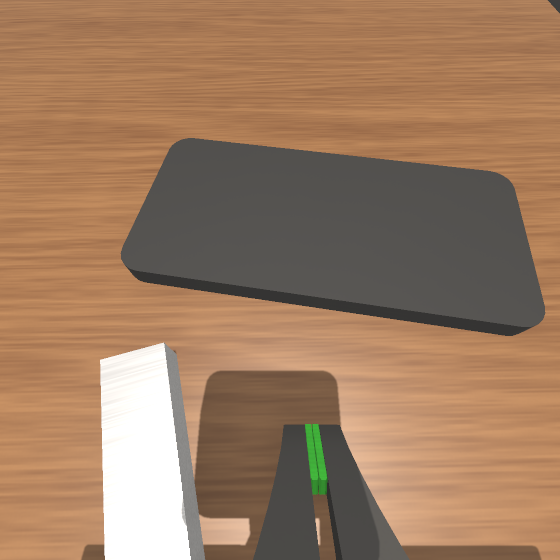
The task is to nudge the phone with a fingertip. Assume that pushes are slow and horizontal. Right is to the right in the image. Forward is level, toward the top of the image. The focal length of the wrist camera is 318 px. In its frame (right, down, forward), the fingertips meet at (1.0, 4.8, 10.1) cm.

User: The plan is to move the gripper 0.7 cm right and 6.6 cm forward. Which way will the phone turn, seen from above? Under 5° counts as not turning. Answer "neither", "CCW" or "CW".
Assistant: neither
